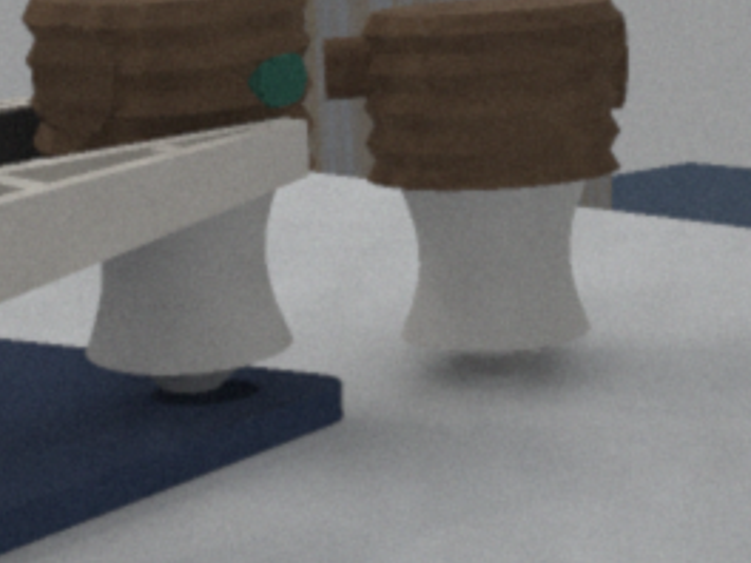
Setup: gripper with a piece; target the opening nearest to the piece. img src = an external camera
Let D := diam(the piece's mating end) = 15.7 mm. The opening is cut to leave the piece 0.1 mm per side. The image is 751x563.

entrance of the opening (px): [205, 391]
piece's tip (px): [192, 383]
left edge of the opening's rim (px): [151, 395]
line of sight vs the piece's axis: 73°
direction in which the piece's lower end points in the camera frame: [0.07, 0.91, 0.40]
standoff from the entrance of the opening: 1.5 mm
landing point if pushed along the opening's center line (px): [192, 393]
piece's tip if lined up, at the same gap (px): [205, 381]
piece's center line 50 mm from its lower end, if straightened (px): [166, 20]
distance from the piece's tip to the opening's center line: 1.9 mm
